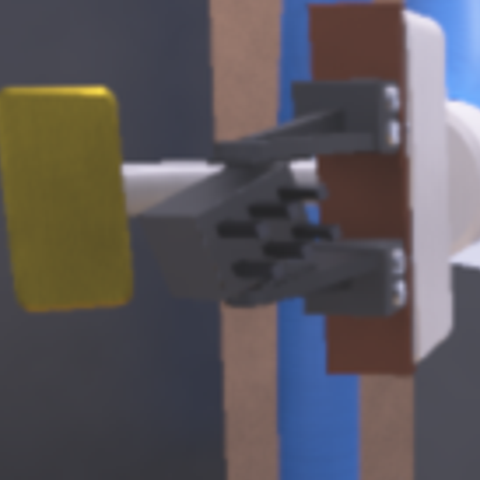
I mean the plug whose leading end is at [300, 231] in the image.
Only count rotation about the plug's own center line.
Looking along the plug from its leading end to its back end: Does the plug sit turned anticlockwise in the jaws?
Yes
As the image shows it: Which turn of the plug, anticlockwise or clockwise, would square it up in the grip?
Clockwise
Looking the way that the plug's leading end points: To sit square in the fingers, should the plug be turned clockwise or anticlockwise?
Anticlockwise
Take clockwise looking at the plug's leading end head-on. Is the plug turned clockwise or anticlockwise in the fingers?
Anticlockwise
